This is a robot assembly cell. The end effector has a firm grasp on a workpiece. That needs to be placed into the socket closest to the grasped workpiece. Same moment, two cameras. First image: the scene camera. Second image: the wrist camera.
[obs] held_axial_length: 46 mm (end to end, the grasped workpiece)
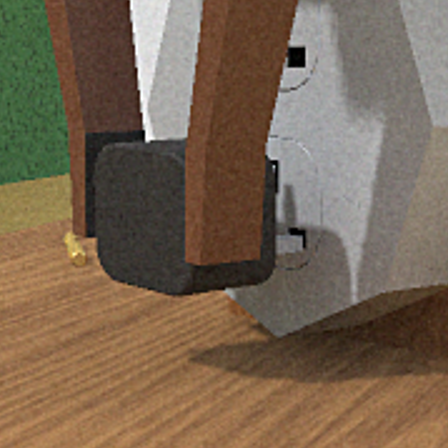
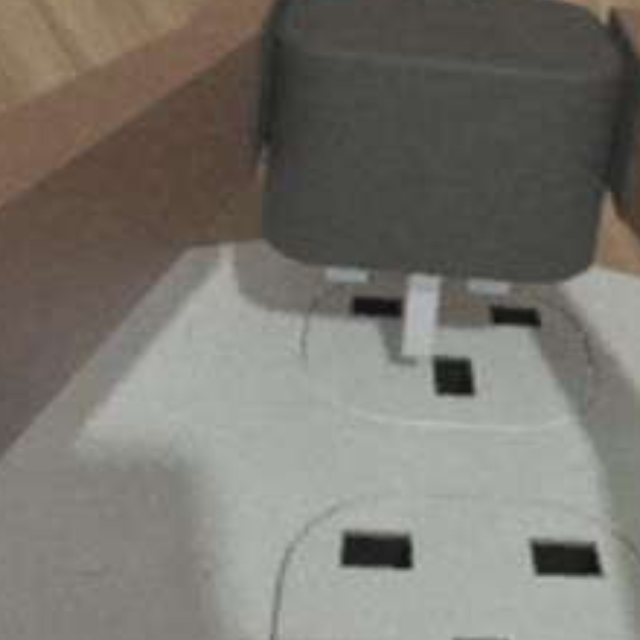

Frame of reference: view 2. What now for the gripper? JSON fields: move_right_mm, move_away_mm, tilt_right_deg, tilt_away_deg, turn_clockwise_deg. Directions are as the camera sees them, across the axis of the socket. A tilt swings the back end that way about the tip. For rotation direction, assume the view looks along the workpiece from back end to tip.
{"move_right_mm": 5.6, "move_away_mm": 0.8, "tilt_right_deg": 1, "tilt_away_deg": -1, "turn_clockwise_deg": -2}
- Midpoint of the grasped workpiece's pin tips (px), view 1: [272, 204]
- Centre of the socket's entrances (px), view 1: [272, 202]
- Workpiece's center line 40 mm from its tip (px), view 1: [158, 217]
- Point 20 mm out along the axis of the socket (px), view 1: [218, 207]
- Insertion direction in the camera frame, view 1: [0.73, -0.13, 0.67]
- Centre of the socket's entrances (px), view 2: [450, 345]
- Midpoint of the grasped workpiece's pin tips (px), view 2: [416, 315]
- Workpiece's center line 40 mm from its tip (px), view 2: [446, 59]
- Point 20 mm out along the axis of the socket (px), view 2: [467, 226]
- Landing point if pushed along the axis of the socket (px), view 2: [412, 343]
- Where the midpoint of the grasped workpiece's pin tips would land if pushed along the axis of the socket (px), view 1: [285, 203]
